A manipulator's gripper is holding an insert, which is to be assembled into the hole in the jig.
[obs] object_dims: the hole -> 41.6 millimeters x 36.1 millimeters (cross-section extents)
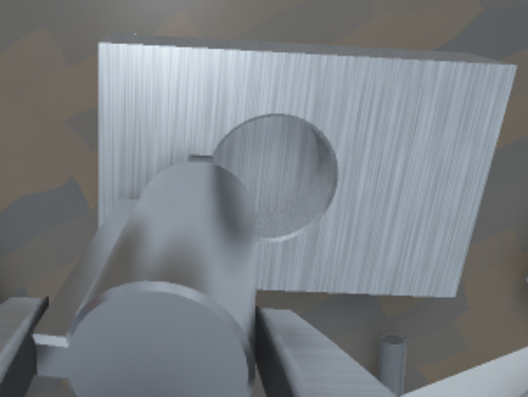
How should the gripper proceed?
Tilt the insert's rear end 7° right and 3° away from the camera, pivoting on its tip. Shift the insert 24 mm right and 2 mm toward the camera. Then slide it straight in.
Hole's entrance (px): (272, 180)
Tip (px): (196, 218)
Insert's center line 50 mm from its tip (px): (176, 295)
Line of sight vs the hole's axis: 19°
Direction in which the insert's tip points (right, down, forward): [0.11, -0.43, 0.90]
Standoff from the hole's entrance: 5 mm
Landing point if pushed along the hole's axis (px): (195, 213)
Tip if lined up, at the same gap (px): (274, 185)
